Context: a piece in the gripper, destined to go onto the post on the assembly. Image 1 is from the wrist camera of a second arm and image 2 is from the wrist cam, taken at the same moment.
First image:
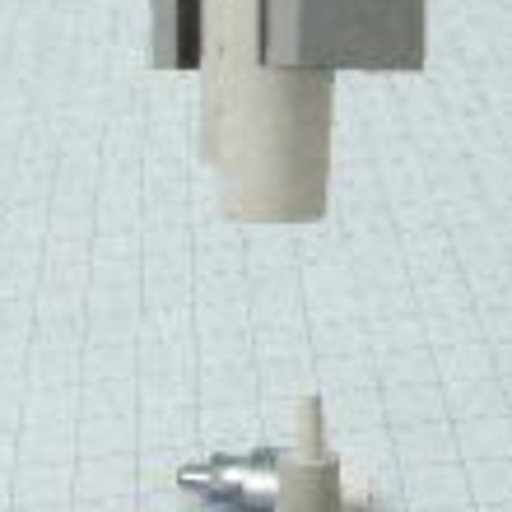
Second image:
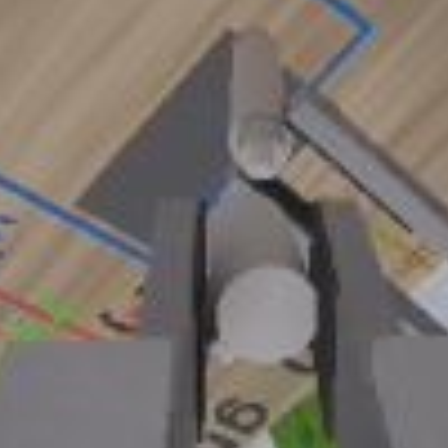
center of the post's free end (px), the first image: [309, 393]
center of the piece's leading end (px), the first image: [271, 214]
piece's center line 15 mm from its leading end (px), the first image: [276, 96]
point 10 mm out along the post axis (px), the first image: [310, 317]
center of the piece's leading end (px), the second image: [245, 233]
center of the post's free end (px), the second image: [262, 170]
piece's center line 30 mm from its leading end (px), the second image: [266, 307]
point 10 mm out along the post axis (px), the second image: [263, 185]
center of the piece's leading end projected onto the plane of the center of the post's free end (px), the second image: [245, 192]
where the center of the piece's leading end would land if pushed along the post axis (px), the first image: [270, 393]
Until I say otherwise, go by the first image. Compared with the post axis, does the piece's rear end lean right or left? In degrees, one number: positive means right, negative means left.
3
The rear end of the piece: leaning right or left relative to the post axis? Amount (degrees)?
right, 3°
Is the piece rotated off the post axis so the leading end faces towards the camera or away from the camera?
away
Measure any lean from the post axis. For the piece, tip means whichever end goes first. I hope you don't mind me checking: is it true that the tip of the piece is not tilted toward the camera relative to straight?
Yes
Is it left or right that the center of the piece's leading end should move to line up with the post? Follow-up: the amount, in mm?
right, 5.1 mm
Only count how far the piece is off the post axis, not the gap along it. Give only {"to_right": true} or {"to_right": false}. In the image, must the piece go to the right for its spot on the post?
{"to_right": true}
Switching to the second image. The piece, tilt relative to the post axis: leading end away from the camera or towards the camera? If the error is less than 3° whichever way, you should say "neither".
neither
